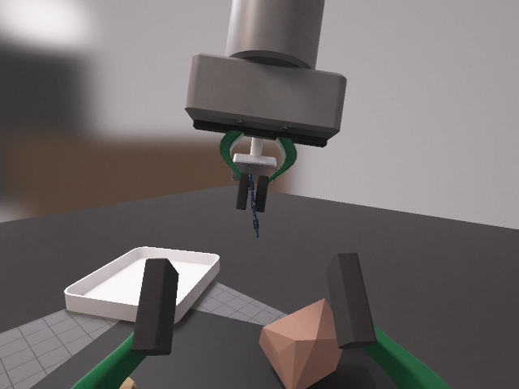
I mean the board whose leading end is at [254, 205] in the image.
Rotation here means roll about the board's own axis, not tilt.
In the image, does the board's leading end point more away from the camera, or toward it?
toward

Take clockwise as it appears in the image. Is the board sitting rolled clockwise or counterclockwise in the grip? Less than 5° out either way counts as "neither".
counterclockwise

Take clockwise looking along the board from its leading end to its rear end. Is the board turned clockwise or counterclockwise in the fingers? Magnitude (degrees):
counterclockwise, 14.5°
